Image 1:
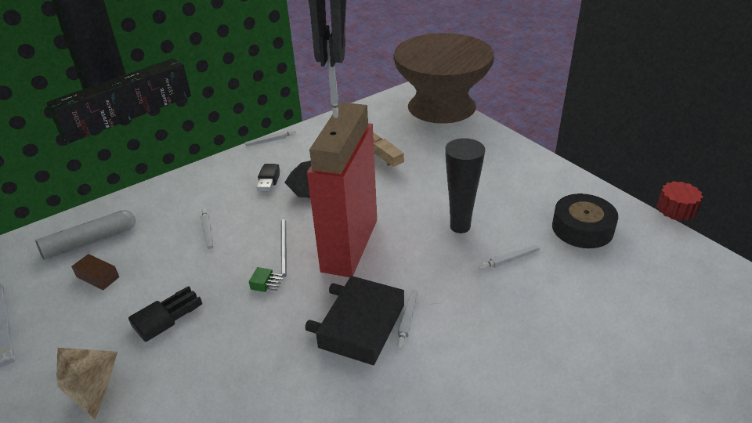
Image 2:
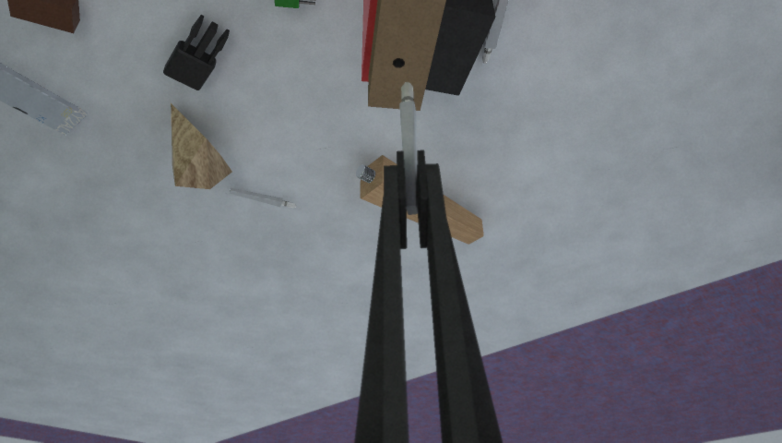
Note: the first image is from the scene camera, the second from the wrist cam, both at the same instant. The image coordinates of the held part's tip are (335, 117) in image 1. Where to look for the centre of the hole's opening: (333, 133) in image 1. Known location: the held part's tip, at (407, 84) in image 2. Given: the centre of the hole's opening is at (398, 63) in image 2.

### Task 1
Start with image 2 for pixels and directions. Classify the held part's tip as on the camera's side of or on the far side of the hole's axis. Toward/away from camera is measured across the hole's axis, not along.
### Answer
camera's side
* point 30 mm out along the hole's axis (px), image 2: (400, 128)
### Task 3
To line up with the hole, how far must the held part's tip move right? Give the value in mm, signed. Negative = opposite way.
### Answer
-2.5
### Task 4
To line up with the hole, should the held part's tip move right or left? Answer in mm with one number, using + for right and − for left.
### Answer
-2.5
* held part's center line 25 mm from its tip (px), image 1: (332, 81)
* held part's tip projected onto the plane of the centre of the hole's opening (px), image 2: (406, 60)
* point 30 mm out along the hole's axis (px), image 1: (329, 91)
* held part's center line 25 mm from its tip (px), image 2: (409, 141)
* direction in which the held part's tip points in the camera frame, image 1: [0.04, 0.78, 0.62]
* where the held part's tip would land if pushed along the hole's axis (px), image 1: (337, 132)
